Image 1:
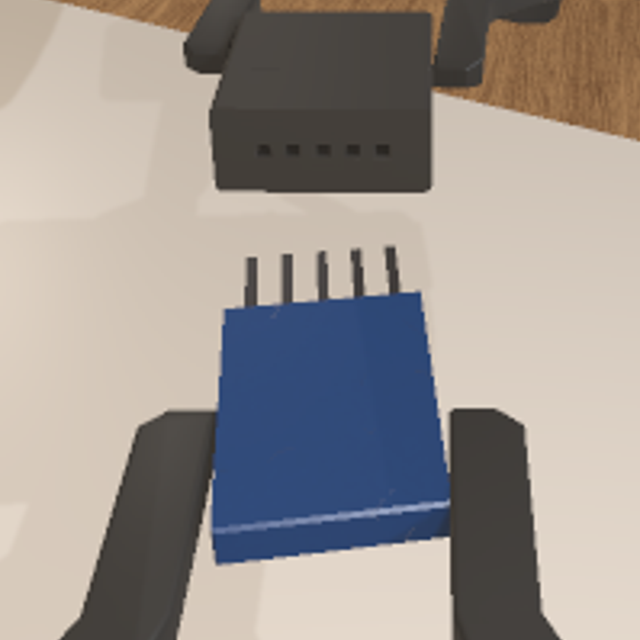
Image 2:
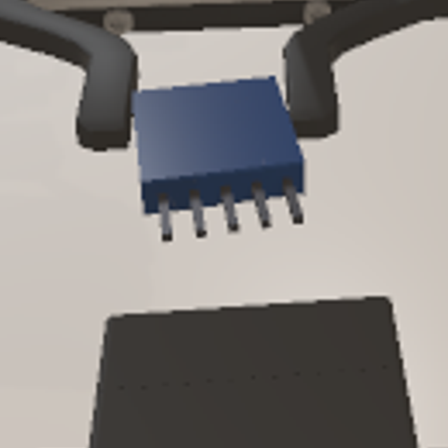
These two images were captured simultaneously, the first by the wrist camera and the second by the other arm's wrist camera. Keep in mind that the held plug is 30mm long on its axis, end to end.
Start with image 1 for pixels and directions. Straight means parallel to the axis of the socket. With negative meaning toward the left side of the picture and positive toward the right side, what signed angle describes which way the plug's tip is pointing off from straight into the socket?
-7°
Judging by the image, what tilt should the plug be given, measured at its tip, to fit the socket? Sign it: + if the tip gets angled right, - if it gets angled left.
7°
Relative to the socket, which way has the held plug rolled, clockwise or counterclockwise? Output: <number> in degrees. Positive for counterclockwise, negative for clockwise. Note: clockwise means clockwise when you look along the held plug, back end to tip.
0
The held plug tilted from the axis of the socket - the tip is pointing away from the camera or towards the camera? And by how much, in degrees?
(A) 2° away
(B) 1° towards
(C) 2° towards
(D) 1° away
C
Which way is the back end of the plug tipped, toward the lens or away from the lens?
Away from the lens
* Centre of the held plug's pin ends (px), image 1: (321, 255)
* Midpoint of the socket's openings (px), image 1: (322, 151)
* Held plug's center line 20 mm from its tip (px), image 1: (328, 421)
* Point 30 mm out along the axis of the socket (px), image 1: (292, 342)
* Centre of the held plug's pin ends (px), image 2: (233, 228)
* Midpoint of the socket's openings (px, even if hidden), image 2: (252, 354)
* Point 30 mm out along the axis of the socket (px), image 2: (247, 168)
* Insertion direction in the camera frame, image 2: [0.12, 0.45, -0.88]
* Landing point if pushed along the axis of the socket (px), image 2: (234, 353)
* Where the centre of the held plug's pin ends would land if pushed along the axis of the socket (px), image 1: (336, 149)
